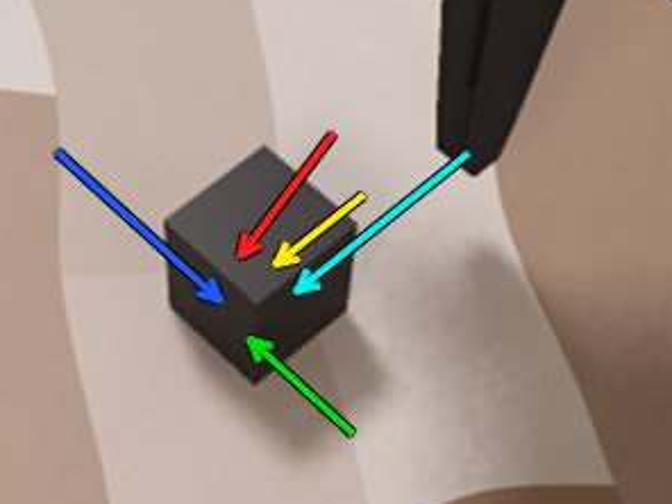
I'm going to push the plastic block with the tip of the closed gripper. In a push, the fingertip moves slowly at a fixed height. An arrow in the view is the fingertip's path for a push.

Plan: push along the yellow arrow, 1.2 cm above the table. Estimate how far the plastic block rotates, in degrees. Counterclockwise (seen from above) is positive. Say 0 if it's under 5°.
0
